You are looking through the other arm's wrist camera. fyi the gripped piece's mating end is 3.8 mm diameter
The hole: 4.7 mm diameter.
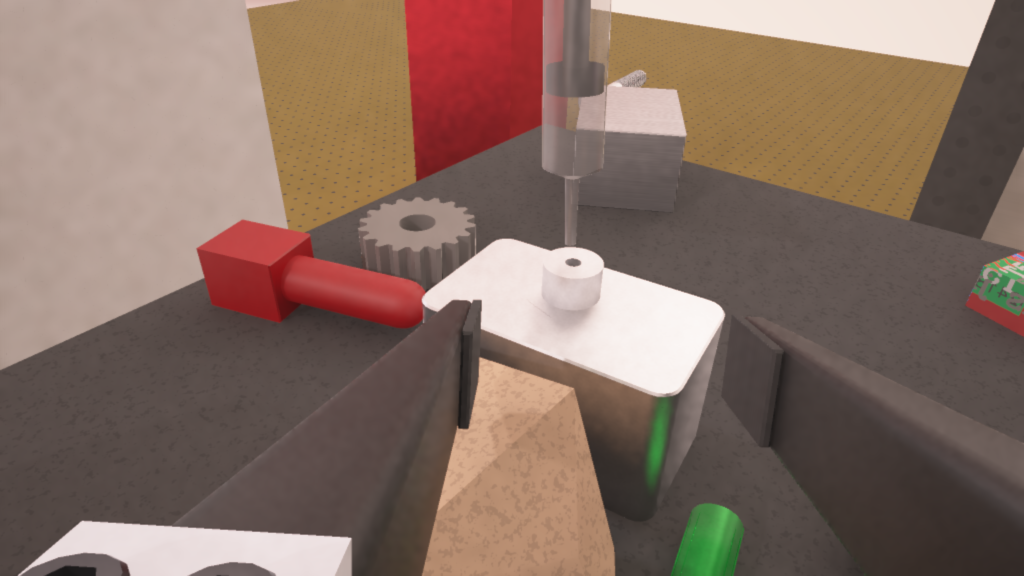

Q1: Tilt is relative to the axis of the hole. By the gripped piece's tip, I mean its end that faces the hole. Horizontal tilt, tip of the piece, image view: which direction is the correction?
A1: Left
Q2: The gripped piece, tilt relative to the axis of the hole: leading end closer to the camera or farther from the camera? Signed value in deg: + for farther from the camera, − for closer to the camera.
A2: -4
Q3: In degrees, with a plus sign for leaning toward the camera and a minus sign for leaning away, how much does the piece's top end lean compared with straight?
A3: -4°
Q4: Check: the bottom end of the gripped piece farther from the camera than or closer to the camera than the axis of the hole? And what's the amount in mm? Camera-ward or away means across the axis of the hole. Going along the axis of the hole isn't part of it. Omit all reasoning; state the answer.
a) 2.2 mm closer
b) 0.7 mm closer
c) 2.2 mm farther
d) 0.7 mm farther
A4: c
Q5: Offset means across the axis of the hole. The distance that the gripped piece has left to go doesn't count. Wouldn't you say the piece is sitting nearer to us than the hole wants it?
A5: No
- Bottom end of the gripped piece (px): [570, 243]
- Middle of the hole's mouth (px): [573, 262]
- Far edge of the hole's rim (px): [573, 258]
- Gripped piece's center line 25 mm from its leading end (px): [572, 155]
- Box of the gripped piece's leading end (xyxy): [564, 241, 575, 245]
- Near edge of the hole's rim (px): [573, 266]
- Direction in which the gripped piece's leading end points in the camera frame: [0.02, 0.88, 0.48]
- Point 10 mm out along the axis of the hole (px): [575, 230]
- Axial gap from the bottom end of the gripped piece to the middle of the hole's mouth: 4.7 mm
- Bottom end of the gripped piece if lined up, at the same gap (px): [574, 247]
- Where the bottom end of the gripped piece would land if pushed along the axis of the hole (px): [569, 258]
